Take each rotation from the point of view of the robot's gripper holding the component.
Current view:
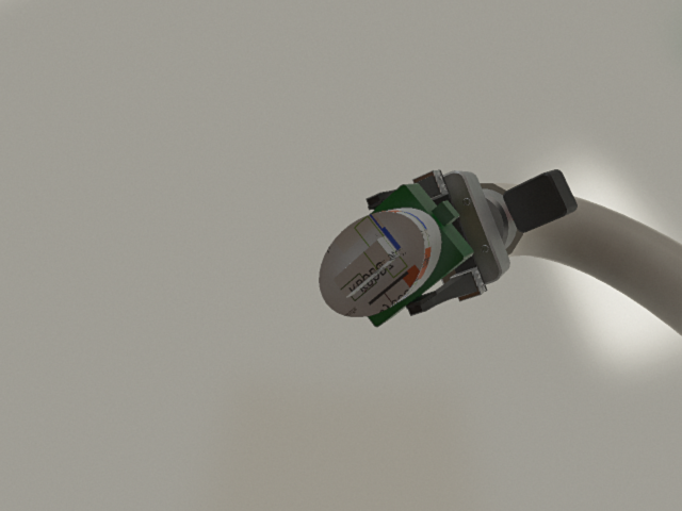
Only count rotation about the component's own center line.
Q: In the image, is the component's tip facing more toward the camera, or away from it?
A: toward

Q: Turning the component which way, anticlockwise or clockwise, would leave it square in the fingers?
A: anticlockwise
